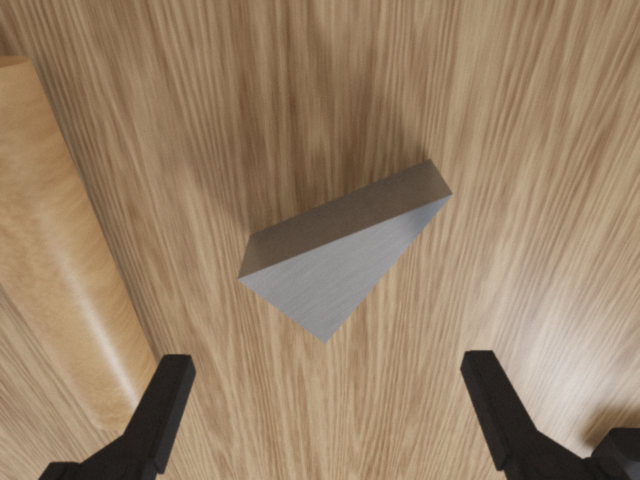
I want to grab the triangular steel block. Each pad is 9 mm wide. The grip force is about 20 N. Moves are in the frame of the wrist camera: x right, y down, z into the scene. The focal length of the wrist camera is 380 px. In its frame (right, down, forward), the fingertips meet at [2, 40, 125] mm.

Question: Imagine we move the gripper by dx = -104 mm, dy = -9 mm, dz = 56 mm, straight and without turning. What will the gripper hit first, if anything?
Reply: The wooden rod
